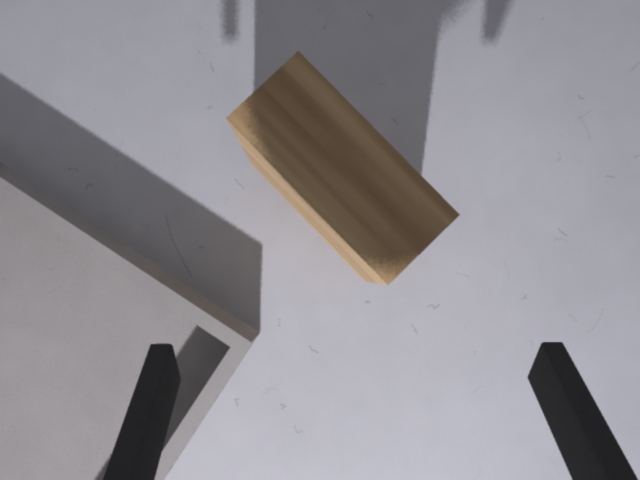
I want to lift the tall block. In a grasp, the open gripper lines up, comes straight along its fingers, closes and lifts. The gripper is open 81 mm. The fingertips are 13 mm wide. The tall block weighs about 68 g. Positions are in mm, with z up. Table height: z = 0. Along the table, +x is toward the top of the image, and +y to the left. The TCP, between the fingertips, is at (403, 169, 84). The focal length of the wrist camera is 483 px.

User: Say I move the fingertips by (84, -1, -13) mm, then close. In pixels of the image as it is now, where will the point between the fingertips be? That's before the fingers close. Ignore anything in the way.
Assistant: (354, 31)

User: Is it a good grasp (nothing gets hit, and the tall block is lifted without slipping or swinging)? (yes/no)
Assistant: no

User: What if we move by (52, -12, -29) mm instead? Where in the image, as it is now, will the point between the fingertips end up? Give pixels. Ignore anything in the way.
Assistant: (387, 162)

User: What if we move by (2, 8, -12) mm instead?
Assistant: (320, 346)

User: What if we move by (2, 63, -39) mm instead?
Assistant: (137, 332)

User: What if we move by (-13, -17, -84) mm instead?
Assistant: (379, 355)

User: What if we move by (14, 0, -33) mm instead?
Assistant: (346, 294)

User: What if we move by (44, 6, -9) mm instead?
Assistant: (330, 178)

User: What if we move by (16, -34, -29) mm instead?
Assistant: (463, 286)
